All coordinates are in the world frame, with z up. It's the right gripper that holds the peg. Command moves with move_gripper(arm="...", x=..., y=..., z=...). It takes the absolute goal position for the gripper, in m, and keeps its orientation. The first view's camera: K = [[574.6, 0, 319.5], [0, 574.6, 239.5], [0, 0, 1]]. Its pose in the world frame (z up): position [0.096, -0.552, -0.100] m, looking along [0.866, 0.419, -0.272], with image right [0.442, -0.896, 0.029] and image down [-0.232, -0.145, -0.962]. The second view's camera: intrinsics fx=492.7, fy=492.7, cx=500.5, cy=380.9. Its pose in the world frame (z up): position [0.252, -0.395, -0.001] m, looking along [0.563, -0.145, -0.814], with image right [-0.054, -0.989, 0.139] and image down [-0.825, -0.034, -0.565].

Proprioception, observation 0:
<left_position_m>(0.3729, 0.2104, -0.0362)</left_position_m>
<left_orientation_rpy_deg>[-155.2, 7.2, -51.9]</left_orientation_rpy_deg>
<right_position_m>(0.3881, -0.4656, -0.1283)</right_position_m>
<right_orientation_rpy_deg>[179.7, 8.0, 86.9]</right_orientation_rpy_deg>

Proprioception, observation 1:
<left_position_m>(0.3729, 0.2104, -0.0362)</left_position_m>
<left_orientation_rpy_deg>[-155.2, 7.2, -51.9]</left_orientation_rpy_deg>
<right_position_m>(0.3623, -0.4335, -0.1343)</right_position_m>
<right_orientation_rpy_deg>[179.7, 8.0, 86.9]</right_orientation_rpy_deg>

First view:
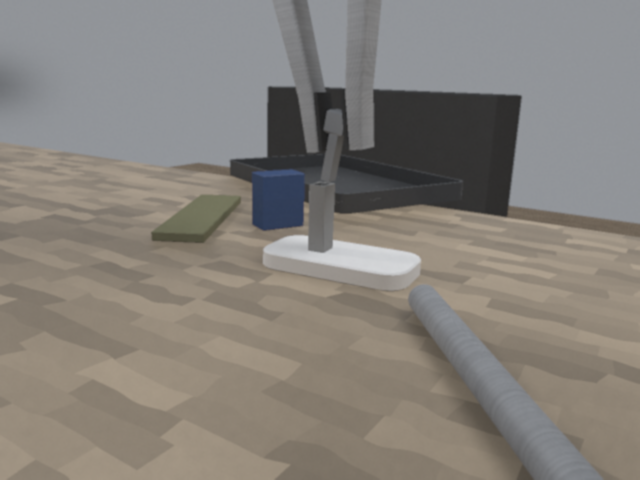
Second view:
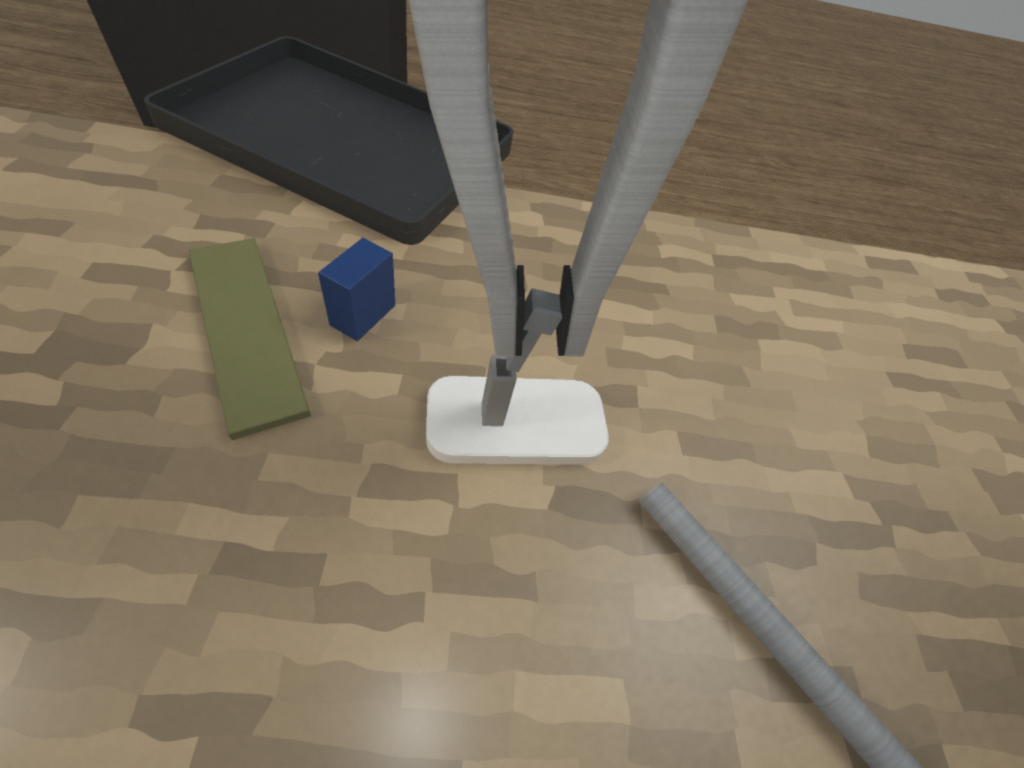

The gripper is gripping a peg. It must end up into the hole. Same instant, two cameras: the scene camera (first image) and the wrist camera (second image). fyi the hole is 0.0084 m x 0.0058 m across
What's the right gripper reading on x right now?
0.3623 m

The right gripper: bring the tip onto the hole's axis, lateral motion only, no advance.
move_gripper(arm="right", x=0.3620, y=-0.4304, z=-0.1343)

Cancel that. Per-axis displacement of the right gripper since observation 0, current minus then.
(-0.0258, 0.0321, -0.0060)
